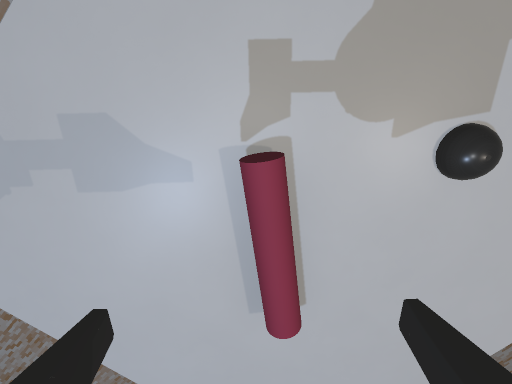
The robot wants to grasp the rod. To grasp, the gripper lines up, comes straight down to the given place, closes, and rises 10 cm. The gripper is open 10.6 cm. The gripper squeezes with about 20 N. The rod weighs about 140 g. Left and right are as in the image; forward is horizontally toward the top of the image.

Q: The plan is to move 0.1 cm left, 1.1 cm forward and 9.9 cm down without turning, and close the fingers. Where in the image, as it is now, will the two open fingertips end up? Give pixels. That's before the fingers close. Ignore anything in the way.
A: (178, 196) and (326, 192)

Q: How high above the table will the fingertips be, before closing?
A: 3.7 cm

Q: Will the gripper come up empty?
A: Yes.

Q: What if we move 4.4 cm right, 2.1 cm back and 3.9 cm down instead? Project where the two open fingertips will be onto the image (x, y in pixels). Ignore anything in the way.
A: (239, 291) and (435, 285)

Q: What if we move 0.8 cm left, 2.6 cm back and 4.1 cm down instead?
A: (143, 298) and (336, 292)
